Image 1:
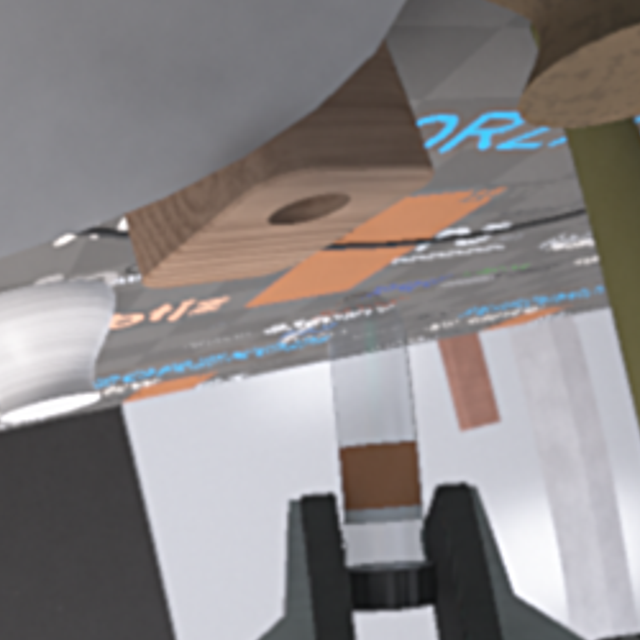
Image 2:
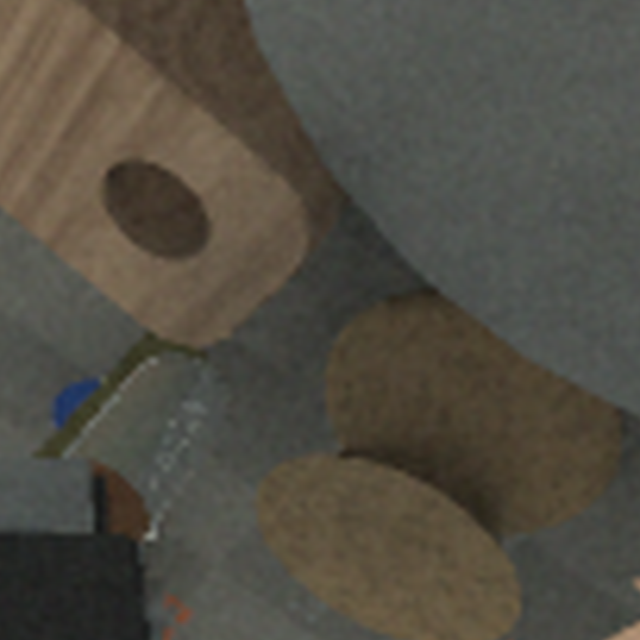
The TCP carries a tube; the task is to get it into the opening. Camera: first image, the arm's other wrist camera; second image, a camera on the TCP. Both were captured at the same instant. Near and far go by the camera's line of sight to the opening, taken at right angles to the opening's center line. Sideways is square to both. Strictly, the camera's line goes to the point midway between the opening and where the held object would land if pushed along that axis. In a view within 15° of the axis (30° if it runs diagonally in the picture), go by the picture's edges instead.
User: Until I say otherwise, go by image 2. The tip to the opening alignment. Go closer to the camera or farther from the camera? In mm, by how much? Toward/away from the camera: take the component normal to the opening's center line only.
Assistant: 5.6 mm farther
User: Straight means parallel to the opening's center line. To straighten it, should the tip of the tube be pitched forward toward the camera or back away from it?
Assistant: The tip should be pitched forward toward the camera.
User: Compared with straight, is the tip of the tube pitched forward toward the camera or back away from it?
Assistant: The tip is pitched back away from the camera.
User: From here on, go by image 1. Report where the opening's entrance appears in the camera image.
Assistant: [309, 209]
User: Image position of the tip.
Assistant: [361, 294]
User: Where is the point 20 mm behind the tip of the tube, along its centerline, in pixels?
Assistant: [377, 439]
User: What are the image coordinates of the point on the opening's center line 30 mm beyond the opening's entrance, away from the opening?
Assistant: [361, 394]
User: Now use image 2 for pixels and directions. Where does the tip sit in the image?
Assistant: [199, 377]
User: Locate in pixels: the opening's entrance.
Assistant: [155, 211]
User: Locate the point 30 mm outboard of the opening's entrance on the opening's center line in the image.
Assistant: [7, 396]
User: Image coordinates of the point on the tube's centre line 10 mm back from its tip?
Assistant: [152, 435]
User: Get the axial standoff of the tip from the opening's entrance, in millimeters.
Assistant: 17.6
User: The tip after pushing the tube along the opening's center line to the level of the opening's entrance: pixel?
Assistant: [280, 266]
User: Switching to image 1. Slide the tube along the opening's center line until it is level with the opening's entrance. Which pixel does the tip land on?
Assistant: [324, 175]
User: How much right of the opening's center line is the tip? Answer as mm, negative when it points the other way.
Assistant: 3.8
